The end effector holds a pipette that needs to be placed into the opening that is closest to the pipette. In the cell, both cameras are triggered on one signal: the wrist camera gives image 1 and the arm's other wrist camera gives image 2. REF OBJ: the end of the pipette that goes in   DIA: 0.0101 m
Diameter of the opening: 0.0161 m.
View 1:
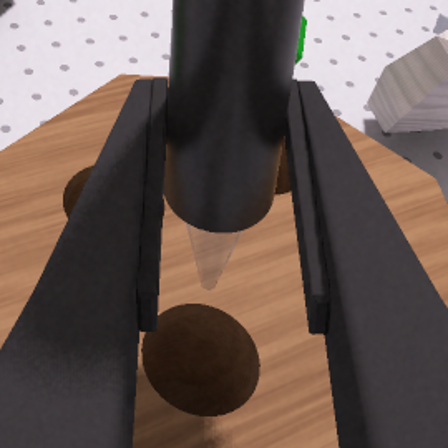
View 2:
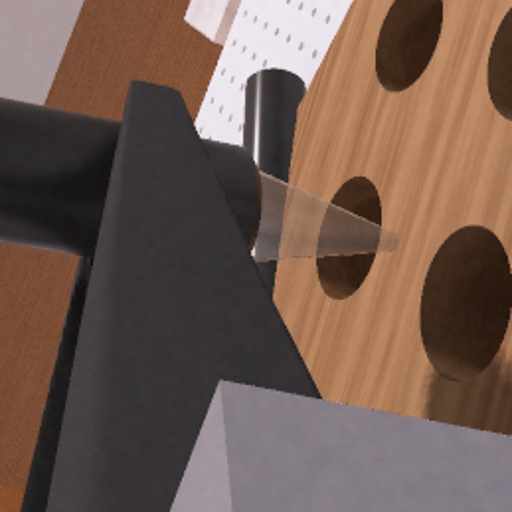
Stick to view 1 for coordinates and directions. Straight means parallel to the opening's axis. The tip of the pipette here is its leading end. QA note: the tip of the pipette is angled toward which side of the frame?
Right

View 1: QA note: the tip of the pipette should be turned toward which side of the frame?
Left

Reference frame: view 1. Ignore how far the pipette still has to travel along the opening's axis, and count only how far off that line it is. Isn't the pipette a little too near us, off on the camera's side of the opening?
No

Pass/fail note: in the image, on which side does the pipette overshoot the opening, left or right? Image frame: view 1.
Left

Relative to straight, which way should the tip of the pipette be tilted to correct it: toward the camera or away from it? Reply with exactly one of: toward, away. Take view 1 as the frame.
toward

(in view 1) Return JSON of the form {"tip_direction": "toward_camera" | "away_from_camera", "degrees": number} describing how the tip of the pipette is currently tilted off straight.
{"tip_direction": "away_from_camera", "degrees": 4}

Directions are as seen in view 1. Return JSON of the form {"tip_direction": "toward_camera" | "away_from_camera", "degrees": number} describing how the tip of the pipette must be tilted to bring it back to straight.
{"tip_direction": "toward_camera", "degrees": 4}
